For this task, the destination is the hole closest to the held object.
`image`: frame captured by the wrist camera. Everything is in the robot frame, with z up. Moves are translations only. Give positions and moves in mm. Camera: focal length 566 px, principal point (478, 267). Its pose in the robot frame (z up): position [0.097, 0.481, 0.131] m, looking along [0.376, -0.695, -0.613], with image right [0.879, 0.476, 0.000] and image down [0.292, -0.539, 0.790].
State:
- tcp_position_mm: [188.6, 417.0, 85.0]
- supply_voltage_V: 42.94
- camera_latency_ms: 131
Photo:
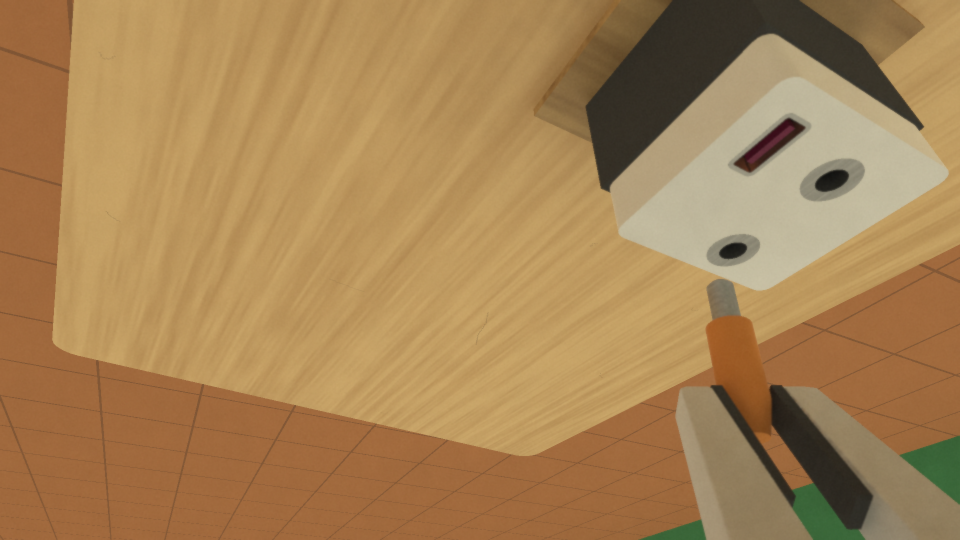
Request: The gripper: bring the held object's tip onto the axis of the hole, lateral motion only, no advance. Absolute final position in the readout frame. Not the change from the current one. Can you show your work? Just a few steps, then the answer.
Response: Now at [188.6, 417.0, 85.0]
Move by [4.8, 2.7, 0.0]
x: 188.6 + 4.8 = 193.4
y: 417.0 + 2.7 = 419.7
z: 85.0 + 0.0 = 85.0
=> [193.4, 419.7, 85.0]
